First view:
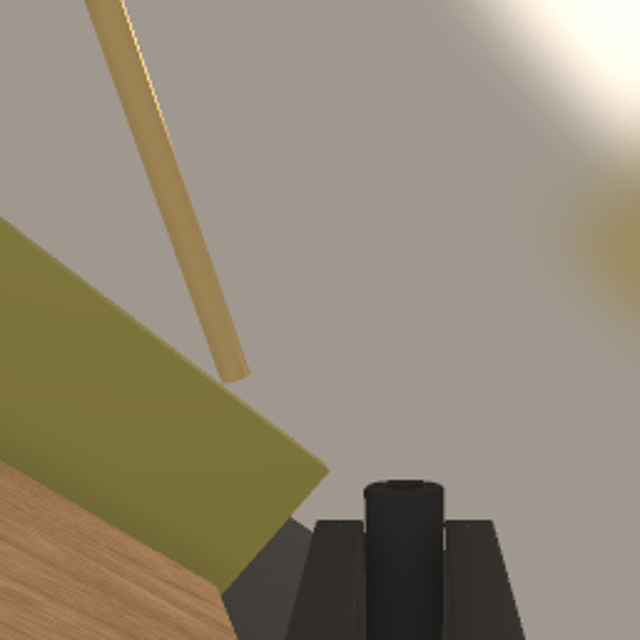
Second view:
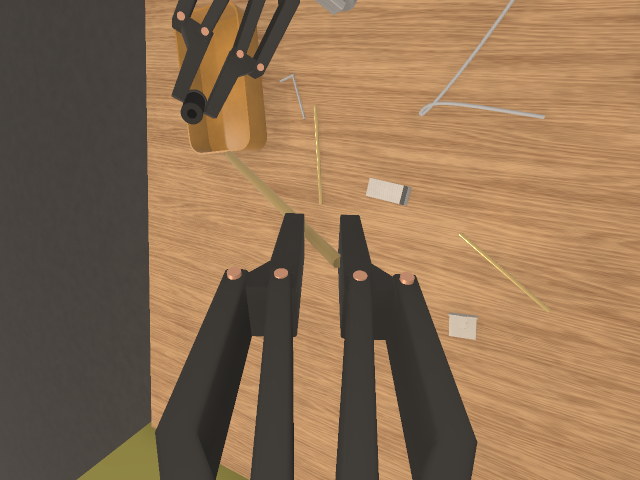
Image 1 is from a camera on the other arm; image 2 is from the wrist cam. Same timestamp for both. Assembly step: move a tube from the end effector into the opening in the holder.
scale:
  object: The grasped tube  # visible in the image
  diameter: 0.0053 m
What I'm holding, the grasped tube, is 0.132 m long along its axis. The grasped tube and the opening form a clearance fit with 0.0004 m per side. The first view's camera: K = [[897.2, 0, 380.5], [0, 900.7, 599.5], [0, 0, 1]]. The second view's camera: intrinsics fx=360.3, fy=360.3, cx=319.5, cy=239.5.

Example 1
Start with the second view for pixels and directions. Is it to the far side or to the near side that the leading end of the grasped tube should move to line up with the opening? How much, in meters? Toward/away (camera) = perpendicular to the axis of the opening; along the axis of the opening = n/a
near side, 0.0167 m
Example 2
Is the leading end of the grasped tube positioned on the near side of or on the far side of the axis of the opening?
far side
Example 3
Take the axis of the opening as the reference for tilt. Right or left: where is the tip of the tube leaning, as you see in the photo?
left
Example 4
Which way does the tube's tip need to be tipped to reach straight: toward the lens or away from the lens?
Toward the lens, by 5°.
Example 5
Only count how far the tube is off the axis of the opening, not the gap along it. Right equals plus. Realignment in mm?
-25.4 mm
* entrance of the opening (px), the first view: (404, 486)
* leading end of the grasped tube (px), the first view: (236, 378)
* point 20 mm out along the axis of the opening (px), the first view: (403, 365)
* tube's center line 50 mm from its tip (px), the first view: (122, 55)
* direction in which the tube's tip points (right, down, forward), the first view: [0.27, 0.86, 0.44]
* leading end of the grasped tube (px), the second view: (229, 154)
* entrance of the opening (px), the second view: (191, 113)
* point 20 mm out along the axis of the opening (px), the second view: (189, 122)
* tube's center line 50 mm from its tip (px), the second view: (258, 183)
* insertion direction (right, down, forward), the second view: [-0.21, -0.55, 0.80]
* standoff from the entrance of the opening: 0.0178 m
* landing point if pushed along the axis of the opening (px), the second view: (228, 145)
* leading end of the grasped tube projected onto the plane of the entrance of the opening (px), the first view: (241, 479)
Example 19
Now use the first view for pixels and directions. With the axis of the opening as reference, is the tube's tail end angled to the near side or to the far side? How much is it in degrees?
near side, 9°
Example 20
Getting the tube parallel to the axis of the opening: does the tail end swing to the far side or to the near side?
far side
